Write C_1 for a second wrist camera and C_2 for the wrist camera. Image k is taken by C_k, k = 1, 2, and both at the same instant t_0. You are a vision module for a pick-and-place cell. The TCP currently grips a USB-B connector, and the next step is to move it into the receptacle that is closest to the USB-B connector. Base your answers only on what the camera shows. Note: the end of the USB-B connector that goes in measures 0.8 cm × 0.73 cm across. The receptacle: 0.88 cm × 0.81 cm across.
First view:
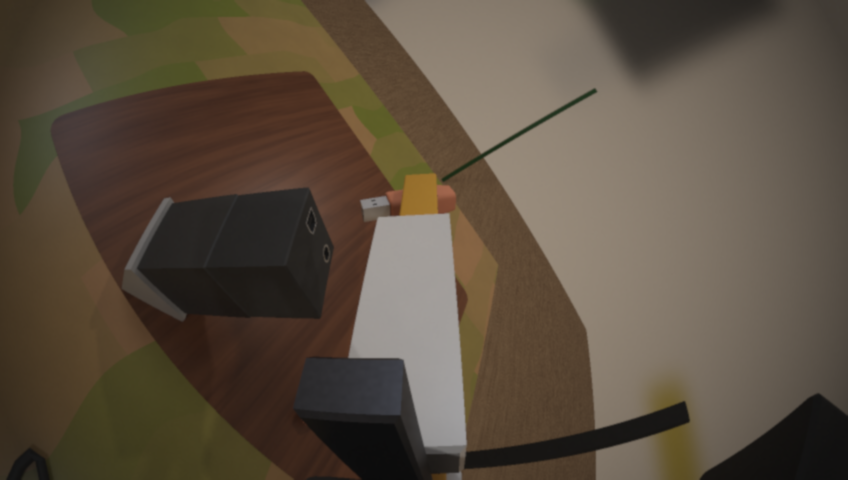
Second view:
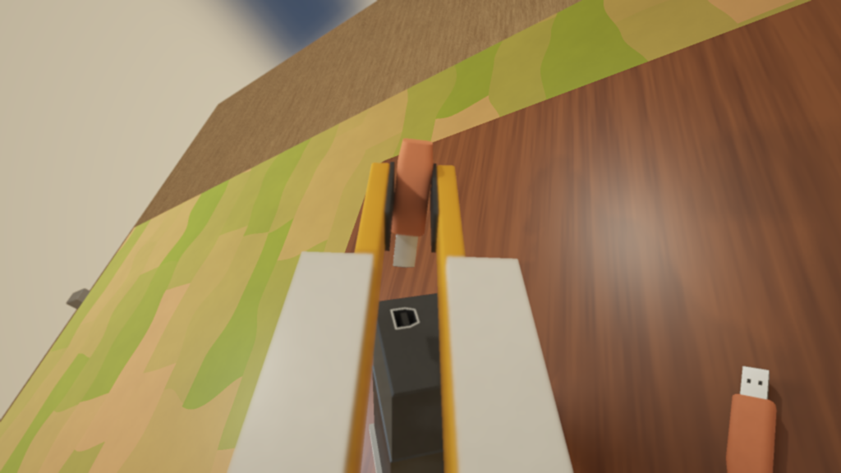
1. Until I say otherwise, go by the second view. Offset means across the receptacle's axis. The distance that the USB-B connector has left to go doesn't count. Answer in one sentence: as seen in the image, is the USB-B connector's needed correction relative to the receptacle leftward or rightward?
Its needed correction is rightward.

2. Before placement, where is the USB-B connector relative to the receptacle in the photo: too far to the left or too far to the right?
It's too far to the left.

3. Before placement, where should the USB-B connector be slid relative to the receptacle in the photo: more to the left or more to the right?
It should be slid more to the right.

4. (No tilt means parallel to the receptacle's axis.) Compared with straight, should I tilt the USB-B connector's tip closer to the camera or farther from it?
Farther from the camera.

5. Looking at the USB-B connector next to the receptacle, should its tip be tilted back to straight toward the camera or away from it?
Its tip should be tilted back away from the camera.

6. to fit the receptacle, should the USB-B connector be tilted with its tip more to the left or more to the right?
right

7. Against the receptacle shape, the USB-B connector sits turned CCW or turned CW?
CW

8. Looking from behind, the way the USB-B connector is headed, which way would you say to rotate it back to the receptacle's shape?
Counterclockwise.

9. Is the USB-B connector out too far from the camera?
Yes

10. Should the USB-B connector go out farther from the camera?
No
